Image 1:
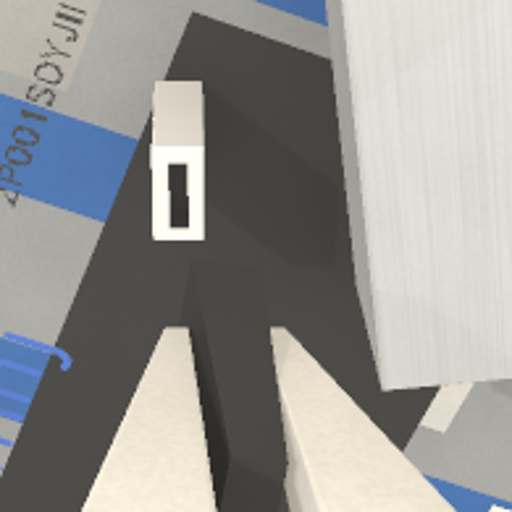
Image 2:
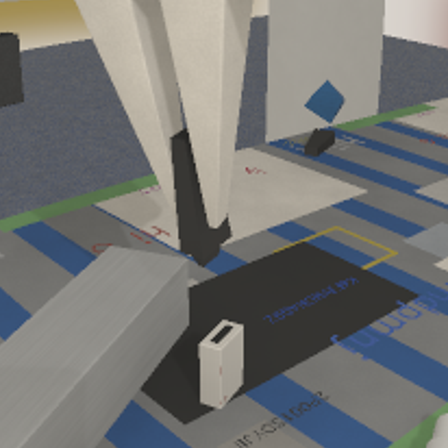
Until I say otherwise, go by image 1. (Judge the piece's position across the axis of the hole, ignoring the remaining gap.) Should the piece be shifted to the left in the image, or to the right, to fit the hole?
It should be shifted to the left.
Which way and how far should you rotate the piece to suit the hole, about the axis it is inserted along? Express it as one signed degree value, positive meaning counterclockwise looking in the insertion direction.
+10.3°
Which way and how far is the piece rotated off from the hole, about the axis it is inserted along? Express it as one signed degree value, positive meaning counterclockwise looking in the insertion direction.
-10.3°
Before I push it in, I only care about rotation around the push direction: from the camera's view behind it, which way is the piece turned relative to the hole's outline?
Clockwise
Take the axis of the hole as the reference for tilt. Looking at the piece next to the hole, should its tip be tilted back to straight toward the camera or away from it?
Its tip should be tilted back toward the camera.
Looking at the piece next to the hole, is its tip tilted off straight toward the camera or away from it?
Its tip is tilted off away from the camera.
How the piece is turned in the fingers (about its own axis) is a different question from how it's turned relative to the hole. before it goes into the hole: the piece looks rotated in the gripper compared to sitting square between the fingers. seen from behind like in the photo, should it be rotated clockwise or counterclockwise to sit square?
counterclockwise
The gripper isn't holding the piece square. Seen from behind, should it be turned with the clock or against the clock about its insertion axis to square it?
It should be turned against the clock.
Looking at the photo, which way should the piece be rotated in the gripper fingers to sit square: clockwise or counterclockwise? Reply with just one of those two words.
counterclockwise
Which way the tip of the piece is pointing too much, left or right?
It points too much to the left.
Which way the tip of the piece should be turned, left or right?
It should be turned to the right.
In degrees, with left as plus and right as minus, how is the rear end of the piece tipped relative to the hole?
-3.4°
